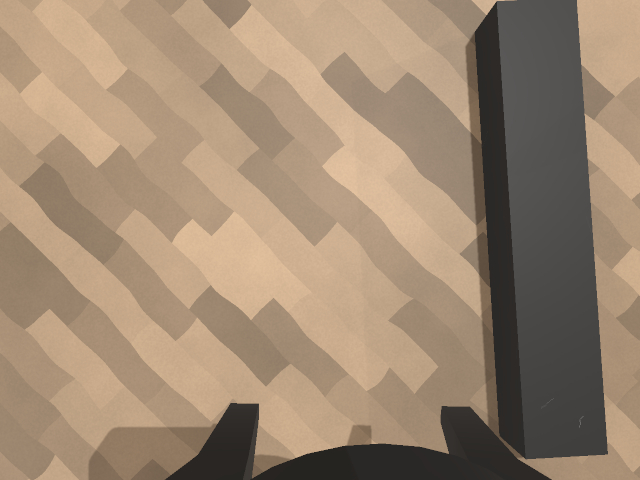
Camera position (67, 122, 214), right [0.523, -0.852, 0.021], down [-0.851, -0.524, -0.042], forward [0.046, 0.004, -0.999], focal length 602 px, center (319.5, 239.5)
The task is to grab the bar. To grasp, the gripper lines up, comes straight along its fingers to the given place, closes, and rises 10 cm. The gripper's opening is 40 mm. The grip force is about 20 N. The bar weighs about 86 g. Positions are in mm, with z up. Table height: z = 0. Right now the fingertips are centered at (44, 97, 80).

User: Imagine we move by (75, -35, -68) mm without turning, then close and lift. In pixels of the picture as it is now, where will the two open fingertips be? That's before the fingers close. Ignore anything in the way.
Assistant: (480, 224) and (598, 227)

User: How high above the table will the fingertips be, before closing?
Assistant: 13 mm

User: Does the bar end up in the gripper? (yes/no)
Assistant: yes
